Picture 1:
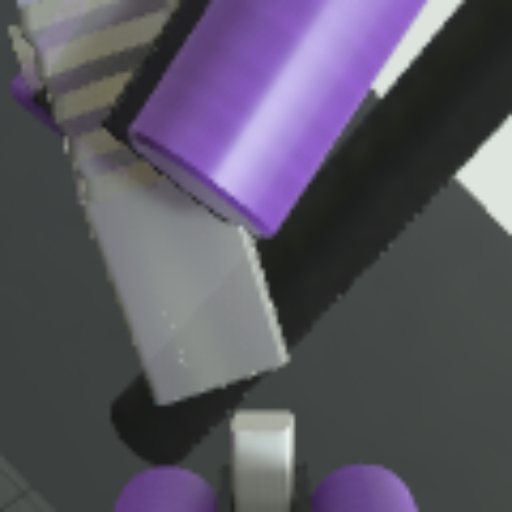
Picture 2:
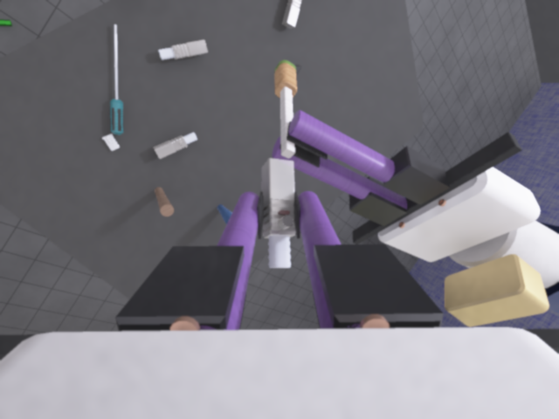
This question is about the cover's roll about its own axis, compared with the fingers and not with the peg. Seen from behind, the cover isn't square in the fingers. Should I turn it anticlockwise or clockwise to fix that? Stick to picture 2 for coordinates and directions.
anticlockwise
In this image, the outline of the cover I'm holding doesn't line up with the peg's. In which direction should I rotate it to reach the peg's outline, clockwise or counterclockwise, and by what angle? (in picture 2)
Clockwise, 13.9°.
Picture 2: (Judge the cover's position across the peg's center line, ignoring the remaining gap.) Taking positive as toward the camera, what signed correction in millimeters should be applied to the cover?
+2 mm
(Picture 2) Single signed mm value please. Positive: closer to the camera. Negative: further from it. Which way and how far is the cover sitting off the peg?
-2
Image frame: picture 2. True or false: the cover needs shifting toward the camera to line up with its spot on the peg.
True
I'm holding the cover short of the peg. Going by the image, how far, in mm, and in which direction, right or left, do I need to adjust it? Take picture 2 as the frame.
6 mm, right
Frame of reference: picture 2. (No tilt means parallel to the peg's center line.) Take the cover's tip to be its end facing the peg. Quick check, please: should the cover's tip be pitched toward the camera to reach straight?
No
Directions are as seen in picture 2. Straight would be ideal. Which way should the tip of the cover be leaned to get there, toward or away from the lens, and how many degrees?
Away from the lens, 16.8°
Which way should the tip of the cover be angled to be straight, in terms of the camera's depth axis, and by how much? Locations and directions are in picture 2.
Away from the camera, 16.8°
